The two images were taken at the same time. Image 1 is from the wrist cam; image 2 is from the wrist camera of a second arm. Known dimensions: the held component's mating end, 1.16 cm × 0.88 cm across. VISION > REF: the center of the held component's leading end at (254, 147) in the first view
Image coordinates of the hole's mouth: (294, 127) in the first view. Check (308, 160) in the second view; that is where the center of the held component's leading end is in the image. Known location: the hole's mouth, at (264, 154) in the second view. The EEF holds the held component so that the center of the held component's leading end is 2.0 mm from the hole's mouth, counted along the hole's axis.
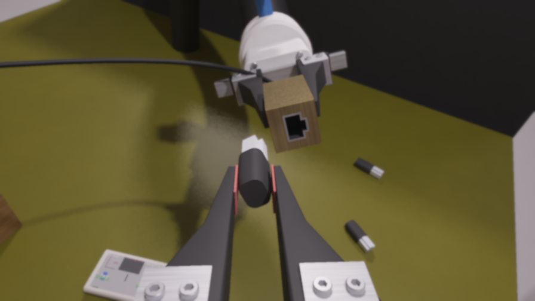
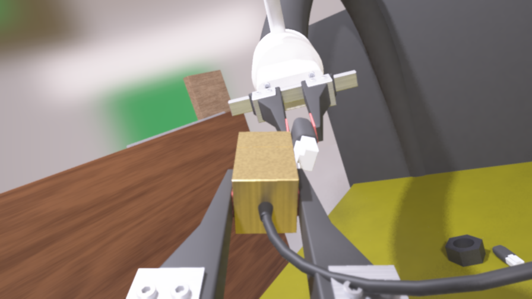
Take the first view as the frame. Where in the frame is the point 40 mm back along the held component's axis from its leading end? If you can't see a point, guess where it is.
(254, 194)
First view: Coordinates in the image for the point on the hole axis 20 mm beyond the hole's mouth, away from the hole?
(299, 145)
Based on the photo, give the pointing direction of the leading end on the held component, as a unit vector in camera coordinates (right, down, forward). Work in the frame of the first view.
[-0.04, -0.46, 0.89]
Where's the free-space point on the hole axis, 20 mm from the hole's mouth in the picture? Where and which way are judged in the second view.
(264, 136)
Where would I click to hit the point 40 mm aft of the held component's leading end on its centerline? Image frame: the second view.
(300, 127)
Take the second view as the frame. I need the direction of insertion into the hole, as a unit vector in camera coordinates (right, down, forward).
[0.01, 0.45, -0.89]
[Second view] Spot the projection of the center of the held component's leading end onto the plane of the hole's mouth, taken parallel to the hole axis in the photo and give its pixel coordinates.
(309, 162)
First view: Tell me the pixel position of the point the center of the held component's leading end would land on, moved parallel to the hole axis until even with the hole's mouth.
(254, 145)
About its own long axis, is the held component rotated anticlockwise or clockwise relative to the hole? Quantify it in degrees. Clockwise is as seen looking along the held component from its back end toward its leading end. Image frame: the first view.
Anticlockwise, 13°
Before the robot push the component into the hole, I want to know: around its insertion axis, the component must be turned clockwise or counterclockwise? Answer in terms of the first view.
Clockwise
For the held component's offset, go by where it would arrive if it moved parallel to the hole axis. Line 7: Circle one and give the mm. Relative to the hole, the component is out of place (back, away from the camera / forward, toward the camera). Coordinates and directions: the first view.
Back, away from the camera, 7 mm
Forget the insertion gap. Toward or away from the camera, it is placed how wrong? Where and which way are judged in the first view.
Too far away from the camera
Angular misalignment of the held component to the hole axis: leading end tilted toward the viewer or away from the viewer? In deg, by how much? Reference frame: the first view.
0°
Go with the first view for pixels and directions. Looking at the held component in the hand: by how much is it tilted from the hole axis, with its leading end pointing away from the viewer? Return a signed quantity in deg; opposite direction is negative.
0
